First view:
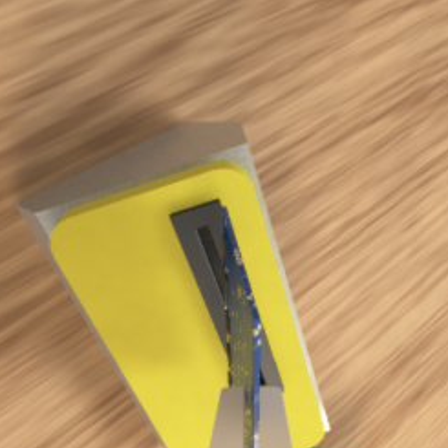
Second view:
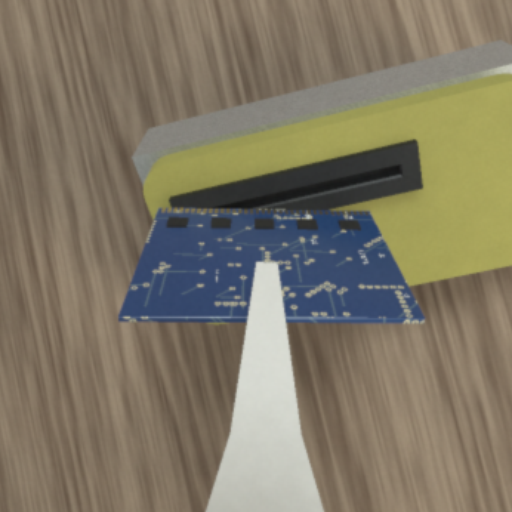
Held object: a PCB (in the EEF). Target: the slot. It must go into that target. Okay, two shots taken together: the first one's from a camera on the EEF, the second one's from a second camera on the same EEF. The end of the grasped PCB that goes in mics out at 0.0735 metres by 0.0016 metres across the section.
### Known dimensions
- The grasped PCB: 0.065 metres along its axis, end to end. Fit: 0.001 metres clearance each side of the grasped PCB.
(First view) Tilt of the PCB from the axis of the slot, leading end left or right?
Left
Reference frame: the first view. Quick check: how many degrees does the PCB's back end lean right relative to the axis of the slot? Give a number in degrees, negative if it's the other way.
+3.5
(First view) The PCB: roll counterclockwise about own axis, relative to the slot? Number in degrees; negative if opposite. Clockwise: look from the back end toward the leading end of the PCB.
-16.2
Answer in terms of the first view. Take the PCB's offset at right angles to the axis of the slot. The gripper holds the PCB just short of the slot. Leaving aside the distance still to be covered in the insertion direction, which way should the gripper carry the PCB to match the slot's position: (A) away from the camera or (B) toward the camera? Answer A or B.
A
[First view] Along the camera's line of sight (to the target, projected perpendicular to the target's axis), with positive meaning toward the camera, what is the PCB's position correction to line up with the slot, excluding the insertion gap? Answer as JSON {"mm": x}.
{"mm": -11.0}
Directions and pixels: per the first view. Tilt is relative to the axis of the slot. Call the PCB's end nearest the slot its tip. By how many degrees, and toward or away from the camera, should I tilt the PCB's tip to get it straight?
2.0 degrees, away from the camera.
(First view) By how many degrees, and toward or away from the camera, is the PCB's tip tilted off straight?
2.0 degrees, toward the camera.
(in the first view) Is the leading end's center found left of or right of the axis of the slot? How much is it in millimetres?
Left, 2.3 mm
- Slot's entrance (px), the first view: [234, 316]
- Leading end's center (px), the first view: [227, 303]
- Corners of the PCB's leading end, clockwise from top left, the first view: [221, 209], [226, 209], [231, 376], [228, 376]
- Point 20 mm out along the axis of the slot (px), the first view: [238, 346]
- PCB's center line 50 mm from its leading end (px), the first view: [247, 397]
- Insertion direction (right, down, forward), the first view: [-0.10, -0.58, 0.81]
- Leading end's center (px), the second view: [265, 211]
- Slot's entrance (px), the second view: [295, 194]
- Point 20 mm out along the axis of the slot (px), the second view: [298, 221]
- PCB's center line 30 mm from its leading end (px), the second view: [268, 251]
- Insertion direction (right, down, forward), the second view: [-0.01, -0.50, 0.87]
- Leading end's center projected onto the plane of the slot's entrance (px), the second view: [265, 201]
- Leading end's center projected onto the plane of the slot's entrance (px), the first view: [226, 292]
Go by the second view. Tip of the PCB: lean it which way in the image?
Right
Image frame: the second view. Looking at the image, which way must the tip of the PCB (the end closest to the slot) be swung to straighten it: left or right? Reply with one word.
right
